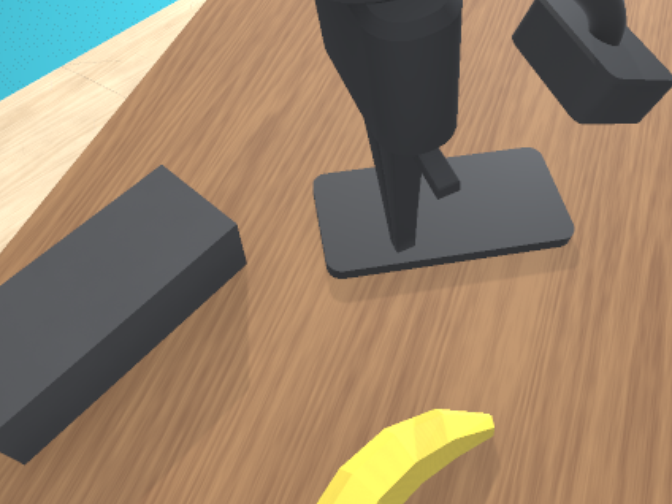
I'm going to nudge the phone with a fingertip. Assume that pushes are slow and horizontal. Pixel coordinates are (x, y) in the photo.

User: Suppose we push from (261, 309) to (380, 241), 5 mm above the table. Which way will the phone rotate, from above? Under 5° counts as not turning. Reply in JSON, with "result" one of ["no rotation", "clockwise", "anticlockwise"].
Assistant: {"result": "no rotation"}
